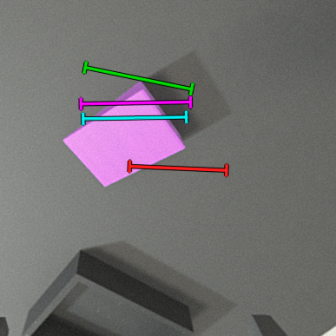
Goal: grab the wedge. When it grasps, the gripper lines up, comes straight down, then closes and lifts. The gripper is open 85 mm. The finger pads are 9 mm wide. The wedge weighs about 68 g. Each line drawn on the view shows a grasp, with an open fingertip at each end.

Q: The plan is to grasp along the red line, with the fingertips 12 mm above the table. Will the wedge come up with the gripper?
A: No
